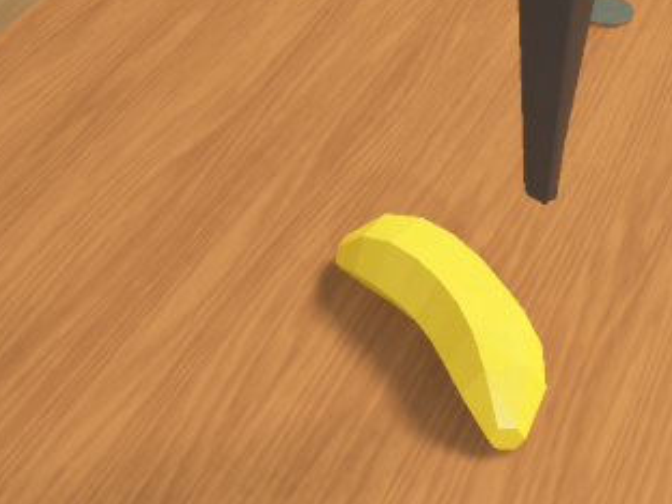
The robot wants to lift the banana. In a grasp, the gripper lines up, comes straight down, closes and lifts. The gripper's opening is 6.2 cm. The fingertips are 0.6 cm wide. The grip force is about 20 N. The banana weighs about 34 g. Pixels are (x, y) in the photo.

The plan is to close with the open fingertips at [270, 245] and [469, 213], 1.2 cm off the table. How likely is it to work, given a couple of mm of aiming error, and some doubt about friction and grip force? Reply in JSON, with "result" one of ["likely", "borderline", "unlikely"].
{"result": "borderline"}
